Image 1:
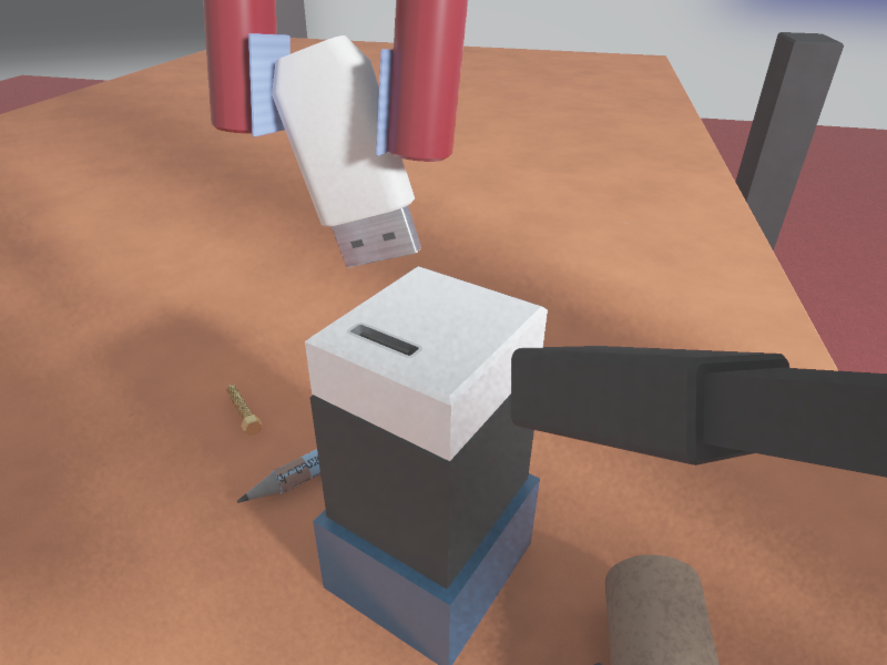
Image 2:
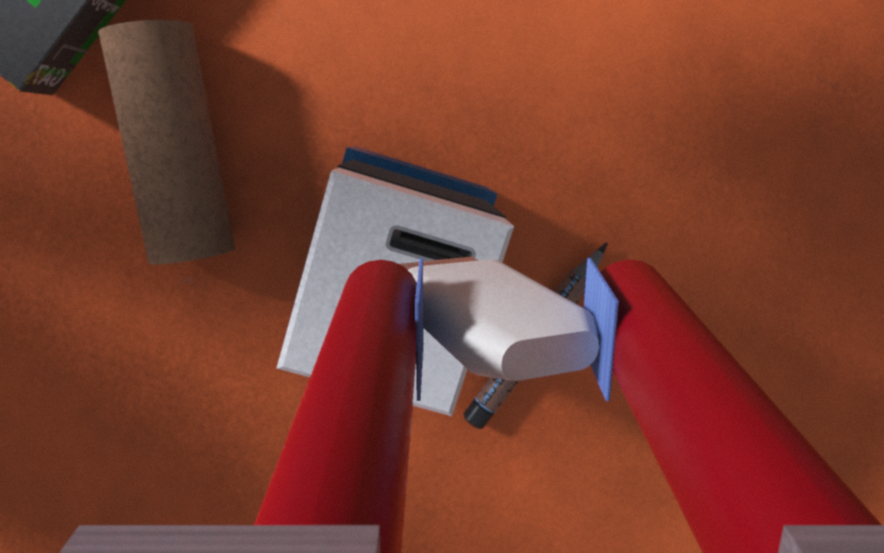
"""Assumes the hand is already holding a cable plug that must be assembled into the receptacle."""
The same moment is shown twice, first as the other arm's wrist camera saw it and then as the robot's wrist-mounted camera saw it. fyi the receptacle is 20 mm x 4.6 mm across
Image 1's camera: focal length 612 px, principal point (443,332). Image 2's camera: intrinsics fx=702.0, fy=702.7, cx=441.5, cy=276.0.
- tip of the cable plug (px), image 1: (383,258)
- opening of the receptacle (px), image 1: (384,339)
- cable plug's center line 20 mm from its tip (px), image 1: (355,177)
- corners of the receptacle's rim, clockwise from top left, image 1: (349,331), (360,324), (420,347), (409,356)
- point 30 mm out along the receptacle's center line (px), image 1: (378,234)
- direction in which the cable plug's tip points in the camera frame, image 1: [0.29, 0.89, 0.36]
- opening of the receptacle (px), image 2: (430,249)
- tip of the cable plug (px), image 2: (431,269)
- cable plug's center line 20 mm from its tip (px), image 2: (471,298)
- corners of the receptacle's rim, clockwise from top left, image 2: (393,228), (473,251), (467,269), (388,246)
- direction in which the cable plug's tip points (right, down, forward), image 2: [-0.39, -0.28, 0.88]
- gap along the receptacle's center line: 23.5 mm
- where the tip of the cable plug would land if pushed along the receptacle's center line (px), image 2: (428,251)
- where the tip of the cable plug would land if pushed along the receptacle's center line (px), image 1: (387,338)
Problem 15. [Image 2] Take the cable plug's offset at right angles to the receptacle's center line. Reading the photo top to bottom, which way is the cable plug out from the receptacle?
Toward the bottom
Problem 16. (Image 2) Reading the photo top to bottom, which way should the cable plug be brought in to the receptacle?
Toward the top
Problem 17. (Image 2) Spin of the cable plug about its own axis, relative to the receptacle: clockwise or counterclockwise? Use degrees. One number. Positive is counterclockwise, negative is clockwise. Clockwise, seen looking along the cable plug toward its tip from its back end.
17
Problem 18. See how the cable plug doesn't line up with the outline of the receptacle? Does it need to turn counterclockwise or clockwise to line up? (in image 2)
clockwise
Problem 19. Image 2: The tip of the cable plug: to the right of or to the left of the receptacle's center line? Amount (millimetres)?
left, 0.6 mm
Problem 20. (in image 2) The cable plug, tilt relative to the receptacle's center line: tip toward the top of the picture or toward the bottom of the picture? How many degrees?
up, 6 deg
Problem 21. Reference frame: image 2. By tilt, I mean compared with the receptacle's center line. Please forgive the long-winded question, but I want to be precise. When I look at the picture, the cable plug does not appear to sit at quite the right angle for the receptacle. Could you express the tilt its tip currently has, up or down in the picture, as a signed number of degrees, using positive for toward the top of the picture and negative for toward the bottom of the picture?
+6°
